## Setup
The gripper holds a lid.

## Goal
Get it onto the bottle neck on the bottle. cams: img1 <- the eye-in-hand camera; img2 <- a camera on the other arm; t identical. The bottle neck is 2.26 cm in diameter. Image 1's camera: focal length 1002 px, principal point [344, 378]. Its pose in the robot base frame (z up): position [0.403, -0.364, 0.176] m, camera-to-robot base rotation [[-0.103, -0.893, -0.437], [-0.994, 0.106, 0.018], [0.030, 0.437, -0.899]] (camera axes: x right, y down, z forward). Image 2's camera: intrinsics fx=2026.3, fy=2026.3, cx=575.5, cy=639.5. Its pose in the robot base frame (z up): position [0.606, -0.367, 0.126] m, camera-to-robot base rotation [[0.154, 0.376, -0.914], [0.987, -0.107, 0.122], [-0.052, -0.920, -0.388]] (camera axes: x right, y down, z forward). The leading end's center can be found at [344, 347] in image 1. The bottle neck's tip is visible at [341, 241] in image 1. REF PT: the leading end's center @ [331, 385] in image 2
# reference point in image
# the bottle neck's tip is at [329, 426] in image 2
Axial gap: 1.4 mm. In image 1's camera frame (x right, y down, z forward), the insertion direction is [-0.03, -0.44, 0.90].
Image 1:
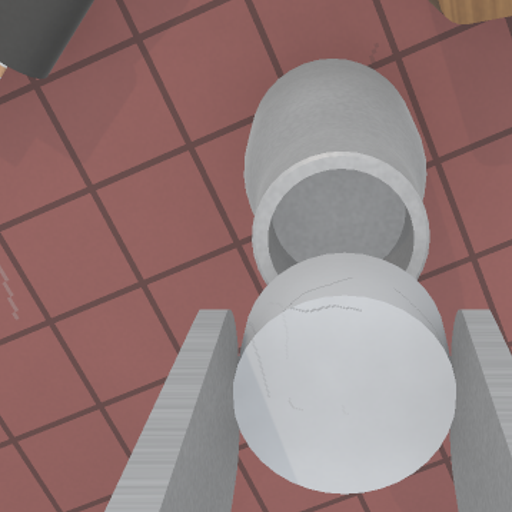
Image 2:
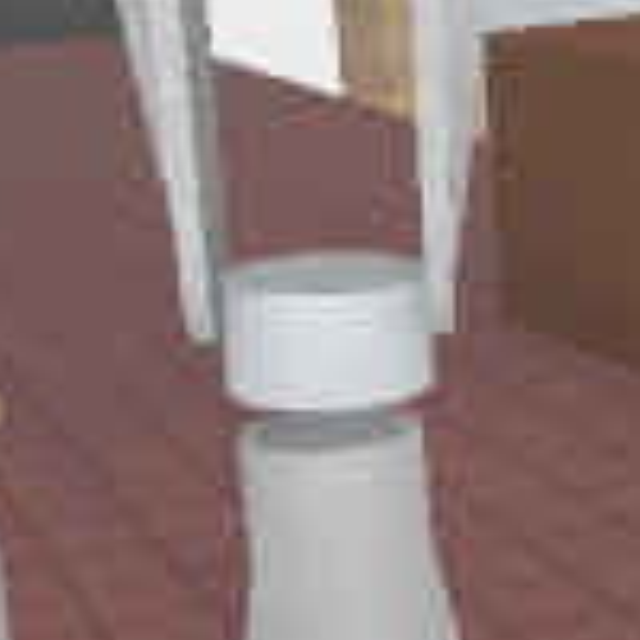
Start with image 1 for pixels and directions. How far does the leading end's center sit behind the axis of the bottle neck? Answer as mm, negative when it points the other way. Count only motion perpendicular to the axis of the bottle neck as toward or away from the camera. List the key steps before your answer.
Image 1: leading end at [344, 347], bottle neck at [341, 241]
Image 2: leading end at [331, 385], bottle neck at [329, 426]
Let g be the gap along the axis, d the offset away from image 1's camera, and s the offset to the right in image 1
s ≈ -0.6 mm
In image 1 it looks 13.8 mm out along the axis: 0.31 g + 0.95 d + 0.01 s = 13.8
In image 2 it looks 5.3 mm out along the axis: 0.96 g + 0.28 d = 5.3
Solving: g = 1.4 mm, d = 14.1 mm
Answer: 14.1
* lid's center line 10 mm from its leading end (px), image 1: [344, 382]
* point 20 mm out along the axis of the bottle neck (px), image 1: [346, 299]
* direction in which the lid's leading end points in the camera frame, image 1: [0.00, -0.45, 0.89]
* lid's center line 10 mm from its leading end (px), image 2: [326, 309]
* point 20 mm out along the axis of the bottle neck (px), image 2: [312, 266]
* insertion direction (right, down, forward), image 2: [0.05, 0.92, 0.39]
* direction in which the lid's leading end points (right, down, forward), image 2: [0.02, 0.93, 0.38]
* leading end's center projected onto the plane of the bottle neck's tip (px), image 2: [332, 395]
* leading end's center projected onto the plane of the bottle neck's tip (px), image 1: [344, 343]
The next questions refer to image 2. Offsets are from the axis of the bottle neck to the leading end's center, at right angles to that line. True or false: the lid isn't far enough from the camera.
False
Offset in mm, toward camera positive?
-14.1 mm
